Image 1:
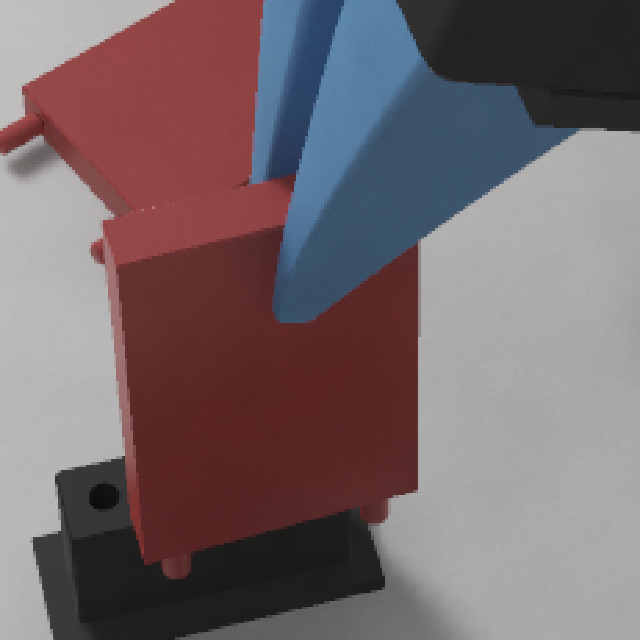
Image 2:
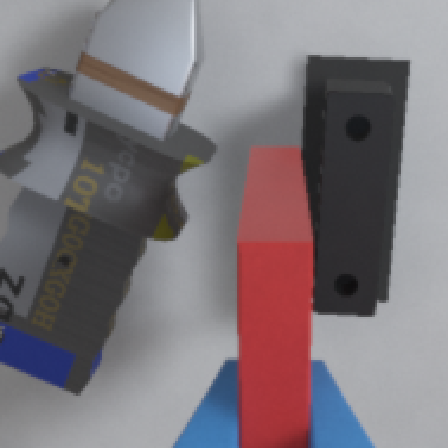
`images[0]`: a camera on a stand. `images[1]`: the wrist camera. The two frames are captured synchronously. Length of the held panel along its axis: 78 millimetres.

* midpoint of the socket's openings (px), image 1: (203, 474)
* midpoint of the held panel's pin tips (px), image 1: (276, 541)
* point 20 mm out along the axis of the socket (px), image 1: (198, 400)
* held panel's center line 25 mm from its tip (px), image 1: (272, 443)
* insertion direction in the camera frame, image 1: [-0.03, 0.71, 0.70]
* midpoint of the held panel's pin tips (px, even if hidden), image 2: (274, 245)
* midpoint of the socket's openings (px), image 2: (351, 209)
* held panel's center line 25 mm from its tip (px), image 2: (274, 282)
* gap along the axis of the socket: 0 mm
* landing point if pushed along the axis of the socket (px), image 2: (274, 245)
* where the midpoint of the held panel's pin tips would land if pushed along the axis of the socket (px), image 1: (276, 542)

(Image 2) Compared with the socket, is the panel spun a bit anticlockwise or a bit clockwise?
anticlockwise

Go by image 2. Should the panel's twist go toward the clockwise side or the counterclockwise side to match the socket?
clockwise

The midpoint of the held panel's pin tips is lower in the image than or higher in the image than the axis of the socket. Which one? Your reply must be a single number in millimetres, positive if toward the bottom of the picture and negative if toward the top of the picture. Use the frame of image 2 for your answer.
8

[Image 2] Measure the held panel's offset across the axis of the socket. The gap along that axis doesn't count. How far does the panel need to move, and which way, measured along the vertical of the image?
8 mm toward the top

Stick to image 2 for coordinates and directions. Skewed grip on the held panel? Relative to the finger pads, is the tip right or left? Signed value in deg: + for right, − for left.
0.0

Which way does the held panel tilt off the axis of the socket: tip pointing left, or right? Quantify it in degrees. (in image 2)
2.9 deg left

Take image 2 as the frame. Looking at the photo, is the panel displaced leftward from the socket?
Yes

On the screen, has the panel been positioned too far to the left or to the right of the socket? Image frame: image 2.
It has been positioned too far to the left.

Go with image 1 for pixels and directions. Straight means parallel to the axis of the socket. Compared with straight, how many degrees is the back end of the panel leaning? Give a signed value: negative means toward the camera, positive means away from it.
+2.9°

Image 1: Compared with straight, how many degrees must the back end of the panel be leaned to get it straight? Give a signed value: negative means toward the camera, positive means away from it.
-2.9°
